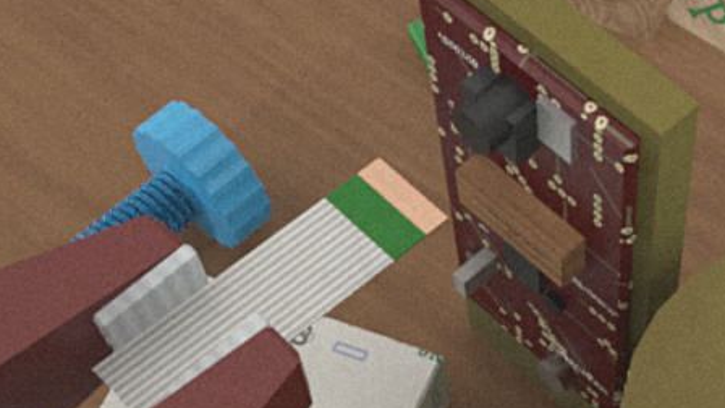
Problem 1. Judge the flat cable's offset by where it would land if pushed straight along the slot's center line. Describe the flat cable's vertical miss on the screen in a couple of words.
Too far up

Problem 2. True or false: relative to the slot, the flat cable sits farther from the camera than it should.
False

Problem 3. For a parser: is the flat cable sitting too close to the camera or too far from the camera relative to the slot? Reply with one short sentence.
It is too close to the camera.

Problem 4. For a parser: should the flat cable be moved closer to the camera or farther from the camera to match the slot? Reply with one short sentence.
It should be moved farther from the camera.

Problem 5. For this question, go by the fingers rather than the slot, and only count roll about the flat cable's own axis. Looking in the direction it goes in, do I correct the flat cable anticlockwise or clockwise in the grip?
clockwise

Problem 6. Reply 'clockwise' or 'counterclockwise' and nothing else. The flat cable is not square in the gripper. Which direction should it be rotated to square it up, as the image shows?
clockwise
